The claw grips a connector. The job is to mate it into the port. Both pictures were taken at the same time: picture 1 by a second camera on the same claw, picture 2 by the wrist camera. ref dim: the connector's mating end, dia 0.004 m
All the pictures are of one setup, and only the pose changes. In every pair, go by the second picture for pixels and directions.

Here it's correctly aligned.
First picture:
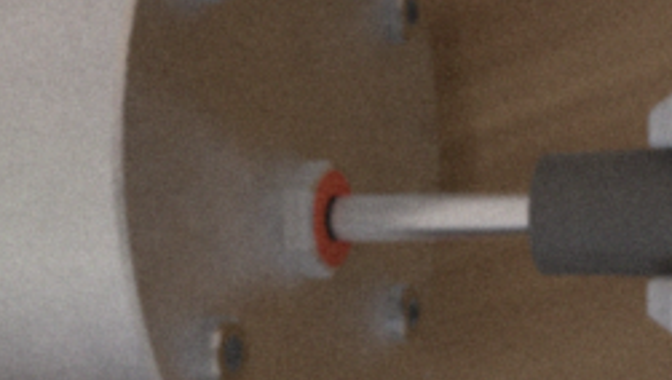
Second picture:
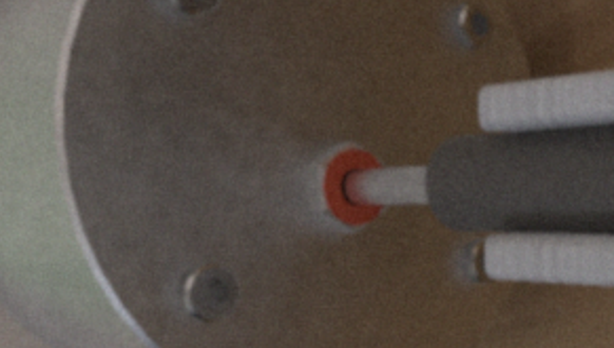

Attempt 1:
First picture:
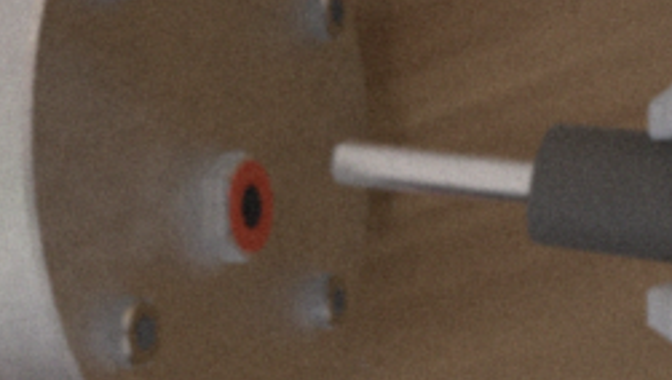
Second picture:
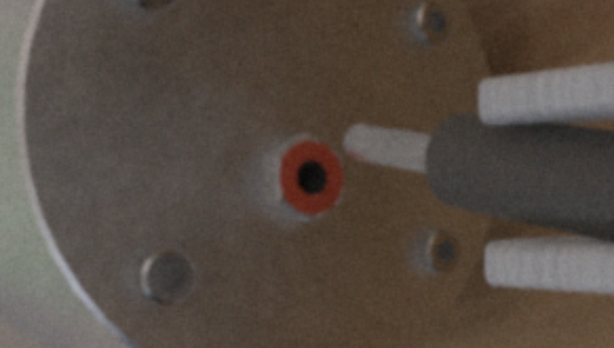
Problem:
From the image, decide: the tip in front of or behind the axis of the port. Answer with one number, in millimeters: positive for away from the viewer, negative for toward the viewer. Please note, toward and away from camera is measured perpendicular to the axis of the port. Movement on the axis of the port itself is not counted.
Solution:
0.6

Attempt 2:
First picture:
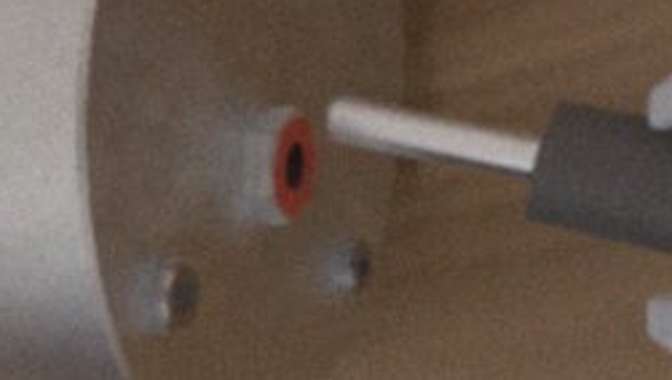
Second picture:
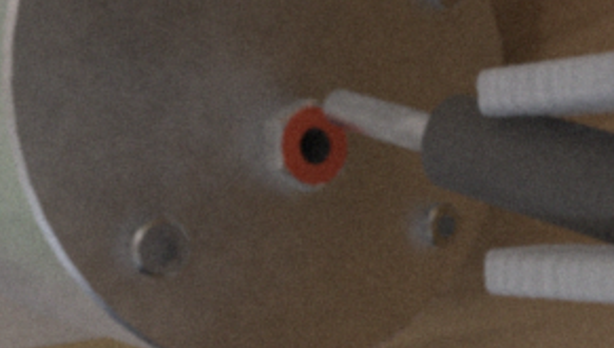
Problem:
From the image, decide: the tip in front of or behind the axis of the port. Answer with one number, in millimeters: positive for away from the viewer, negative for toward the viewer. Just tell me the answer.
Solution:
0.5
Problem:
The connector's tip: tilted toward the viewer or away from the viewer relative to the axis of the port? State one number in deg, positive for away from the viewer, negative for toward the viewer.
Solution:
-5
